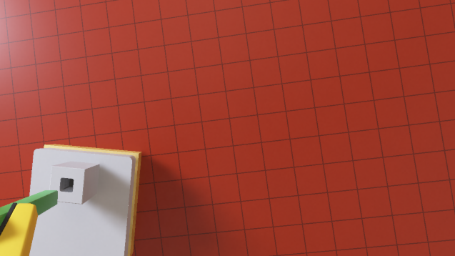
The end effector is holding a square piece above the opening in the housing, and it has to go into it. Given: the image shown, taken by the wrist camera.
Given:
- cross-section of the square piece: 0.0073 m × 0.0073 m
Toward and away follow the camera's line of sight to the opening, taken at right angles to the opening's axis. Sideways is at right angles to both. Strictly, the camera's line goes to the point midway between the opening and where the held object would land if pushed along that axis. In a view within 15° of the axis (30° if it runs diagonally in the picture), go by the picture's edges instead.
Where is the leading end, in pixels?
(50, 197)
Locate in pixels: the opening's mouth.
(66, 185)
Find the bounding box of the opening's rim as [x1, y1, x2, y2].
[59, 177, 73, 192]
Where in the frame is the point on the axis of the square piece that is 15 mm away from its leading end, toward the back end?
(41, 202)
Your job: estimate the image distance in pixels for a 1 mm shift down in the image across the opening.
1.7
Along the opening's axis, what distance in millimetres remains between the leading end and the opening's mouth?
25 mm
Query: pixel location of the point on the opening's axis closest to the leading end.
(49, 192)
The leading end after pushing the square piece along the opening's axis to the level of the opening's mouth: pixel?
(67, 189)
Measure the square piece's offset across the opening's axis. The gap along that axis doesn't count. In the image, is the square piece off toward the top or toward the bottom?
Bottom
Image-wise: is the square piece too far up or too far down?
Too far down
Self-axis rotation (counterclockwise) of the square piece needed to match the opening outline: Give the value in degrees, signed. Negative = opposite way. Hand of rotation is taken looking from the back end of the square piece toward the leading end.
-5
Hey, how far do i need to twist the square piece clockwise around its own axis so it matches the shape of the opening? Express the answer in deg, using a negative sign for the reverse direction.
+5
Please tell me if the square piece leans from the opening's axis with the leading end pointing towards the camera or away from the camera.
Away
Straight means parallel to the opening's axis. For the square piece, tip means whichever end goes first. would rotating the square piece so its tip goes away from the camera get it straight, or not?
no
